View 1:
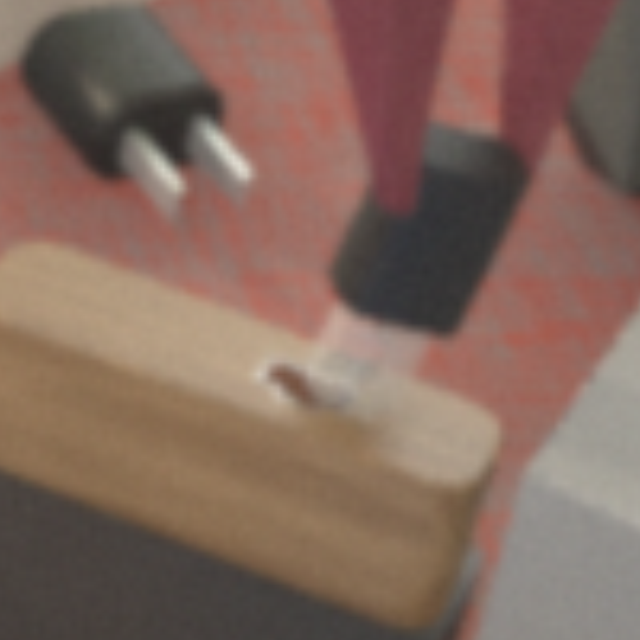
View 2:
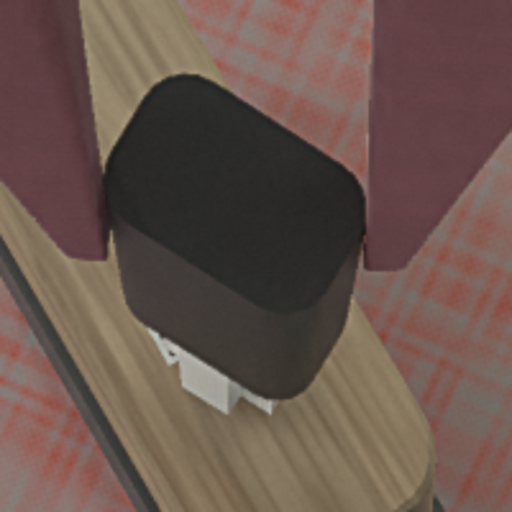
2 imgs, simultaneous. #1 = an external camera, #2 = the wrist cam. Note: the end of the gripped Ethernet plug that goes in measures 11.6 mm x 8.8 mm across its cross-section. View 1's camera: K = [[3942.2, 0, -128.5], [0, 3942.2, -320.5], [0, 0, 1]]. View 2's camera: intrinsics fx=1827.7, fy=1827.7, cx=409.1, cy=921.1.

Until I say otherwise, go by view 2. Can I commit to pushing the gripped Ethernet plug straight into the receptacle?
No. Swing the gripped Ethernet plug's tail end 3° to the left and 8° away from the viewer, pivoting on its tip. Roll it 29° clockwise, as seen from its tail end. Move the gripped Ethernet plug 1.5 mm to the left and 5.3 mm away from the viewer. Then slide it straight in.
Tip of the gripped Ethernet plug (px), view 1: [348, 393]
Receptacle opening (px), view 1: [308, 385]
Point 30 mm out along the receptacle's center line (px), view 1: [363, 191]
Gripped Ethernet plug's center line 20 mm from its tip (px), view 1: [406, 273]
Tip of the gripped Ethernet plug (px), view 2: [235, 351]
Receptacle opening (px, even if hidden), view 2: [210, 305]
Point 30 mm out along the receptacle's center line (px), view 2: [173, 139]
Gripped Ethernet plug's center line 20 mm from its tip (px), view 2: [235, 282]
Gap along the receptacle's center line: 1.1 mm
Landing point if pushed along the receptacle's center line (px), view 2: [236, 355]
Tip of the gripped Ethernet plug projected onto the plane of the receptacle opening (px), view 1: [346, 400]

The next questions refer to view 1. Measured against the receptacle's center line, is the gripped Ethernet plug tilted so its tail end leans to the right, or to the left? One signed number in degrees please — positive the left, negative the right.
-8

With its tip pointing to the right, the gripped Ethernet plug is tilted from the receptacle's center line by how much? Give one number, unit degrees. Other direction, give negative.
-8
